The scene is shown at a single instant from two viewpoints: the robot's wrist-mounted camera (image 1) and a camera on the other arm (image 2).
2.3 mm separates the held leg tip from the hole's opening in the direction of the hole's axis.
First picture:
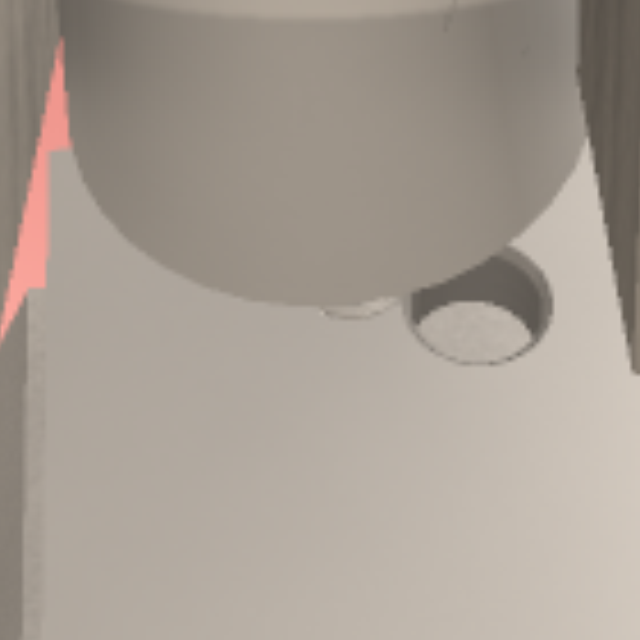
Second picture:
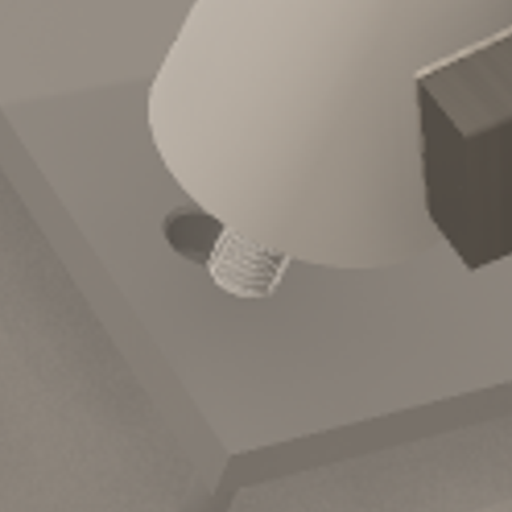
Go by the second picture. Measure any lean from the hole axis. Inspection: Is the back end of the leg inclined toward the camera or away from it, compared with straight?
The back end is inclined 4° toward the camera.
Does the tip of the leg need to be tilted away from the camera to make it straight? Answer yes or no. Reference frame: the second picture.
no
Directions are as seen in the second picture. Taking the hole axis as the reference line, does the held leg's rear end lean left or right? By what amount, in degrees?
4° right
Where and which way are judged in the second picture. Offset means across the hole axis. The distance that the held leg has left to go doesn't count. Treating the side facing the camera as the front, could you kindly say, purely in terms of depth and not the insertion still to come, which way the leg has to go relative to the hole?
Toward the back
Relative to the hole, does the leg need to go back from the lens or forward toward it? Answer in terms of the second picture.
Back from the lens, 6.7 mm.
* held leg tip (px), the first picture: (354, 273)
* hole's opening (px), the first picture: (476, 301)
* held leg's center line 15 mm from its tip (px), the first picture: (337, 136)
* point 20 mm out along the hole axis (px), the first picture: (490, 116)
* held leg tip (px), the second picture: (242, 273)
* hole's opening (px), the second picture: (207, 235)
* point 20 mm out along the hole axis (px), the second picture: (257, 97)
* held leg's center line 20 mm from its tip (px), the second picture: (305, 145)
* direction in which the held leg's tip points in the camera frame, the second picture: [-0.26, 0.65, 0.72]
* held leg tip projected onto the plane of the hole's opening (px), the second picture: (236, 288)
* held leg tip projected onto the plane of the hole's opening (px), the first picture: (353, 293)
